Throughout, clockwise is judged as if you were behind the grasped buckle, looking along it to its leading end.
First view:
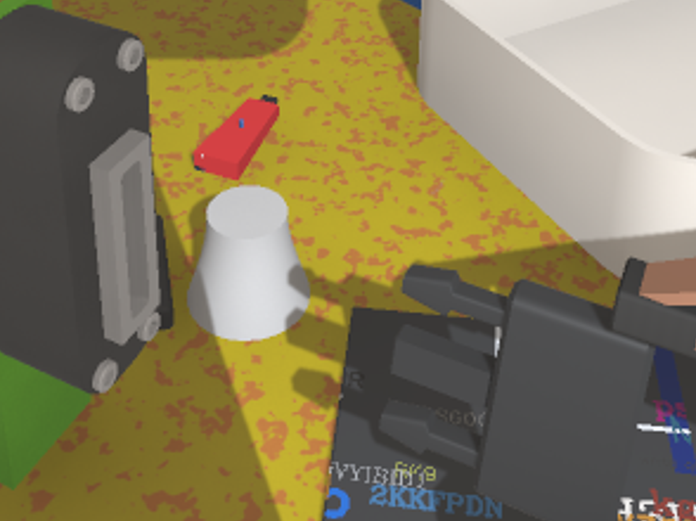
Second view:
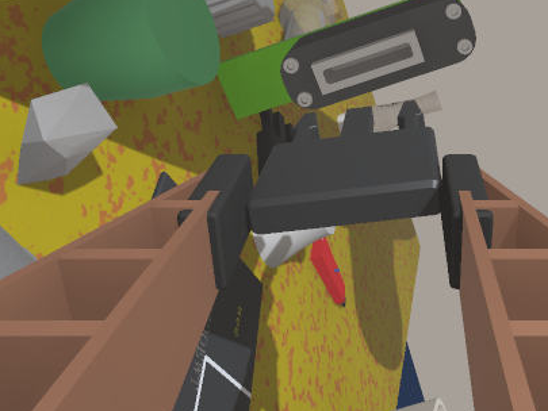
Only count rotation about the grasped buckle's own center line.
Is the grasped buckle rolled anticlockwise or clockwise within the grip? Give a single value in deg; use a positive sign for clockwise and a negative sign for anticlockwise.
-8
